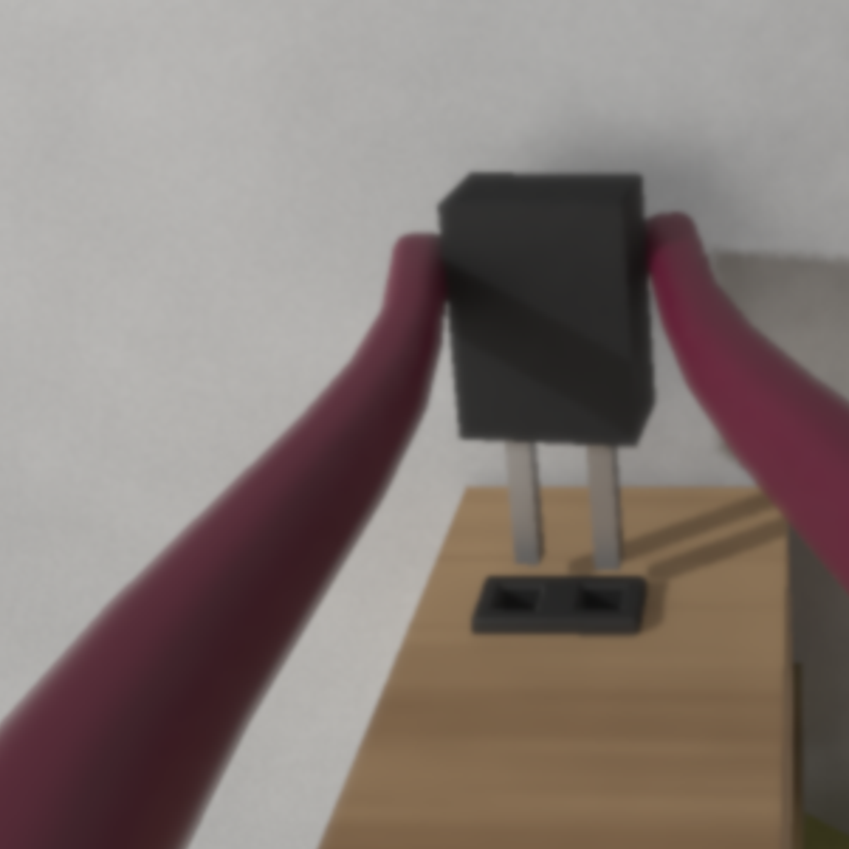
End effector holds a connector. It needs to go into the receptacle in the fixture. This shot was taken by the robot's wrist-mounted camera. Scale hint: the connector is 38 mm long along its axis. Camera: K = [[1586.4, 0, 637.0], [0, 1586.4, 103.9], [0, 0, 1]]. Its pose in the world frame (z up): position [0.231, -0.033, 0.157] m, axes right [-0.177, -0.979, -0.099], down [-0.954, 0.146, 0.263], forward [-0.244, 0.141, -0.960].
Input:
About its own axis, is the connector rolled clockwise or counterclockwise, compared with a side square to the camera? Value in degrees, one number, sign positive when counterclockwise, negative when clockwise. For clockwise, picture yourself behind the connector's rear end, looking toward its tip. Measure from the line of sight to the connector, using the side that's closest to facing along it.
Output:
-16
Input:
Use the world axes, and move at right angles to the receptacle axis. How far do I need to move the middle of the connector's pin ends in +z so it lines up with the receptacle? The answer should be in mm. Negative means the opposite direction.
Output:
4
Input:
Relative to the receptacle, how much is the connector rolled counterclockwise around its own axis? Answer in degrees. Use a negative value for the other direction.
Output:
-6
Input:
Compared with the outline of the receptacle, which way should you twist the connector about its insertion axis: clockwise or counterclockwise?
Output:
Twist it counterclockwise.
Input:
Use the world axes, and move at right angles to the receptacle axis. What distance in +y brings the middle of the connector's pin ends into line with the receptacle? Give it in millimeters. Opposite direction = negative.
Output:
0
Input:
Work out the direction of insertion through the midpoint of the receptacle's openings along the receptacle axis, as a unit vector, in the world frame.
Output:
[-0.99, 0.12, 0.00]
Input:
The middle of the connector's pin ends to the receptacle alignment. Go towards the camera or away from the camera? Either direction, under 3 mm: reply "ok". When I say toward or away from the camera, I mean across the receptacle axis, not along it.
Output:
towards
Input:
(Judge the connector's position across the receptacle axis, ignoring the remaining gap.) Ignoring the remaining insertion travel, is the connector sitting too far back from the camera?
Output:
Yes.
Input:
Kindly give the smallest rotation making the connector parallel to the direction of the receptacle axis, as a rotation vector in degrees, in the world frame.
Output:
[0, 0, 0]
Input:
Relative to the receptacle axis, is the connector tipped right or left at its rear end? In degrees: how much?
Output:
0°
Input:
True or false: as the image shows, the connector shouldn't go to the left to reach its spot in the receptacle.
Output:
False
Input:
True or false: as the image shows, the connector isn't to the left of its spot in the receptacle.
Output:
True
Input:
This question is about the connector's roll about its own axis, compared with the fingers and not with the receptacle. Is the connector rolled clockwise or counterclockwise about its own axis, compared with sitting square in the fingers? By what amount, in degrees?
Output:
clockwise, 16°
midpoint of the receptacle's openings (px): x=559, y=595
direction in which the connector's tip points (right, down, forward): [0.06, 0.96, 0.26]
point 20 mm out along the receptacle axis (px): x=544, y=403
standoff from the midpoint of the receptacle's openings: 1 mm
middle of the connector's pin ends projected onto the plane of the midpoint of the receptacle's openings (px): x=570, y=572
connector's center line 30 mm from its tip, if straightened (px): x=547, y=272
